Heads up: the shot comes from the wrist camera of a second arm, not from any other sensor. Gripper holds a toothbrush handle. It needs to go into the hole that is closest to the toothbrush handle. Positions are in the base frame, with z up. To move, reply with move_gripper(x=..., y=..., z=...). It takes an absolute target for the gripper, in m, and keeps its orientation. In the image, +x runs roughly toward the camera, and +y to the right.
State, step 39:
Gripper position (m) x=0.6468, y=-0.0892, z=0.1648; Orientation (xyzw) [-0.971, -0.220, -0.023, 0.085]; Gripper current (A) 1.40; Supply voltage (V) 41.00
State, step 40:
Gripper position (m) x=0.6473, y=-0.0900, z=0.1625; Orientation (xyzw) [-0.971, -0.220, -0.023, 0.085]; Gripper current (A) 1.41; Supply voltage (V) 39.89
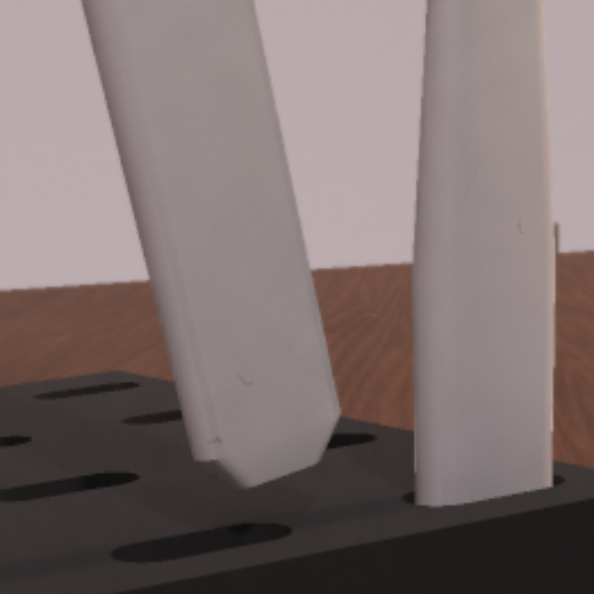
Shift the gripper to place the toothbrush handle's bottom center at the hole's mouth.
move_gripper(x=0.6516, y=-0.0981, z=0.1570)
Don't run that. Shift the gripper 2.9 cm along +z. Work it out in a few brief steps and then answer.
Now at x=0.6473, y=-0.0900, z=0.1625
Move by x=0.0000, y=0.0000, z=0.0290
x: 0.6473 + 0.0000 = 0.6473
y: -0.0900 + 0.0000 = -0.0900
z: 0.1625 + 0.0290 = 0.1915
=> move_gripper(x=0.6473, y=-0.0900, z=0.1915)
